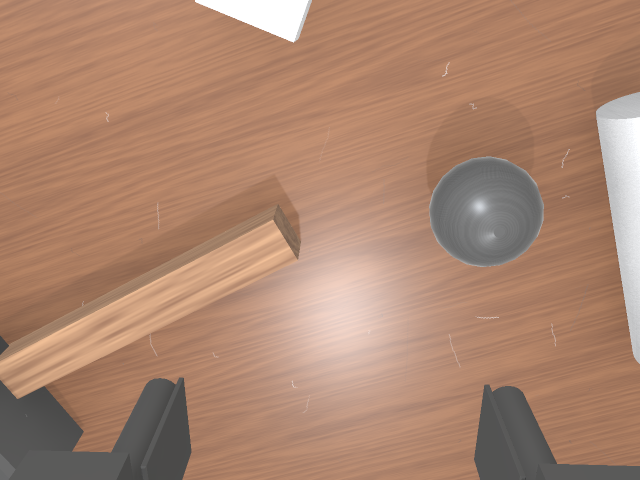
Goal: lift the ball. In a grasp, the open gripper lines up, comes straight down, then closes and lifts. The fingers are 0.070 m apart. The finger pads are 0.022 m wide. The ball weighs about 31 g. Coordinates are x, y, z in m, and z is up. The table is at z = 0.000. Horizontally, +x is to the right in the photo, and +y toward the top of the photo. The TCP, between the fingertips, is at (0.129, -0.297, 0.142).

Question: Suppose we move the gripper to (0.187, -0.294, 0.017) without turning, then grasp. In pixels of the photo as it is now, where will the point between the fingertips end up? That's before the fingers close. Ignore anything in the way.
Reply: (466, 227)

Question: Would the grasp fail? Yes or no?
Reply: No

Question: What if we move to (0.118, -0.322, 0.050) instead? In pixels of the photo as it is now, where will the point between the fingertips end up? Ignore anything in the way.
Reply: (306, 316)

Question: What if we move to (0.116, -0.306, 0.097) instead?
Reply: (293, 347)

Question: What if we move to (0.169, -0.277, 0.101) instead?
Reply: (470, 274)

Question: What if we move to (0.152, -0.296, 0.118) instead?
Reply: (415, 359)
